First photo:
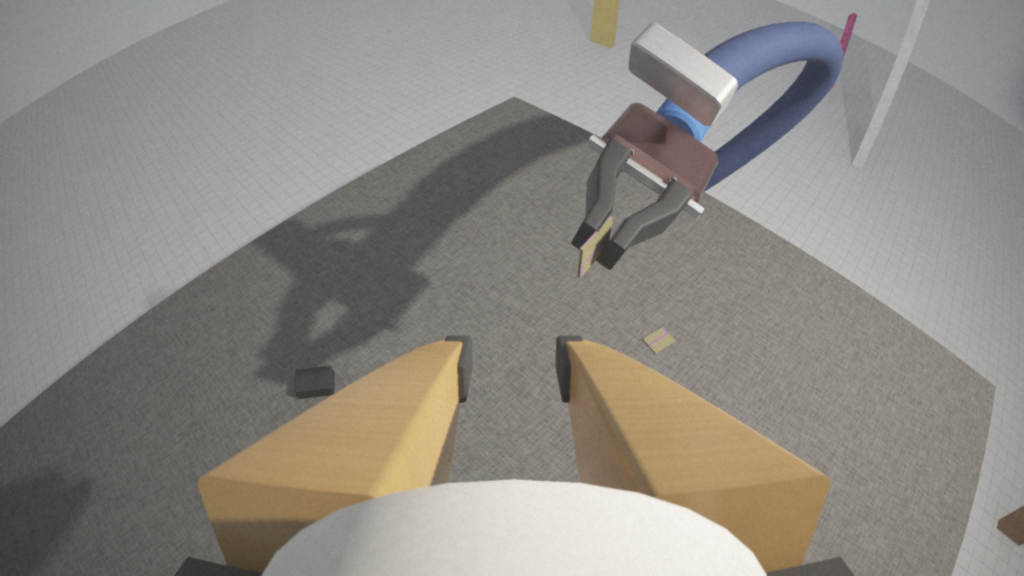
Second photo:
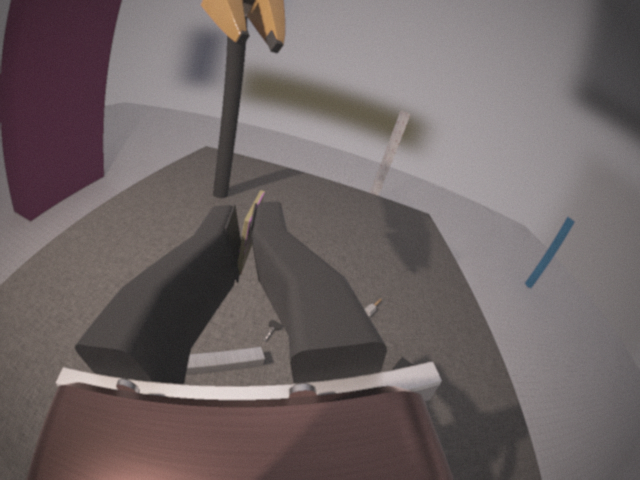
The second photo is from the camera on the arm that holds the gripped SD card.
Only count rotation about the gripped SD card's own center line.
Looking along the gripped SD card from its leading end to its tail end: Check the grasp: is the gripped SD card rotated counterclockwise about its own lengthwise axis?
Yes

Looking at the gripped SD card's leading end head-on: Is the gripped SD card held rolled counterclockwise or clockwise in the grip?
Counterclockwise
